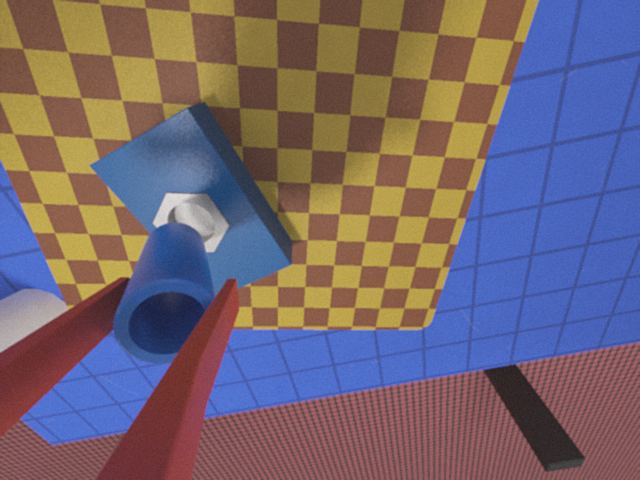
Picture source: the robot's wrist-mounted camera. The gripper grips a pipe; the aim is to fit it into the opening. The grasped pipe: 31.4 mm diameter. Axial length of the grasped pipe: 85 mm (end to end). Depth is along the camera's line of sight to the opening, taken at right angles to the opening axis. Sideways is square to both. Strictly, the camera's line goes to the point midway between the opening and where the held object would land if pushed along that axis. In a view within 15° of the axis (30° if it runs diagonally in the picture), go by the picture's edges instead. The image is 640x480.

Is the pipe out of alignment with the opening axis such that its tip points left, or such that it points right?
left
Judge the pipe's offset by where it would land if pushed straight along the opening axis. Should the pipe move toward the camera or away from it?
away
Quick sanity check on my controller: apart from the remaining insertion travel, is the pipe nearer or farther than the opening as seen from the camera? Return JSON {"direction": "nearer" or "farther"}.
{"direction": "nearer"}
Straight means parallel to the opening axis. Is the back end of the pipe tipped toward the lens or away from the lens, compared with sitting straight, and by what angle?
Toward the lens, 22°
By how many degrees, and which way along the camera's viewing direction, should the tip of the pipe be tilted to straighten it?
22° toward the camera
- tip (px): [176, 248]
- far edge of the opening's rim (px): [180, 240]
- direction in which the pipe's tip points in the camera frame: [-0.40, -0.27, 0.88]
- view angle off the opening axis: 32 degrees
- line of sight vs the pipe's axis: 17 degrees
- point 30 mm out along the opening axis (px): [175, 246]
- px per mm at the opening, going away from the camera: 1.2
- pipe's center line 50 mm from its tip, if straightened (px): [134, 307]
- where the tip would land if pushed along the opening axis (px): [194, 221]
